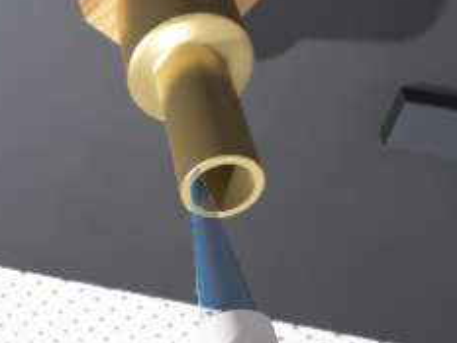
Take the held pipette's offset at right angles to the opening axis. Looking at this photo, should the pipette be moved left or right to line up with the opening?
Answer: It should be moved right.
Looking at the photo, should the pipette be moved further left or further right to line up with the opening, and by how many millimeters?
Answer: Further right, 5 mm
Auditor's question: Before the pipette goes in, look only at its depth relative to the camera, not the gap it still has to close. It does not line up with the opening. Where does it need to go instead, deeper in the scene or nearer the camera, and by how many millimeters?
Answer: Deeper in the scene, 16 mm
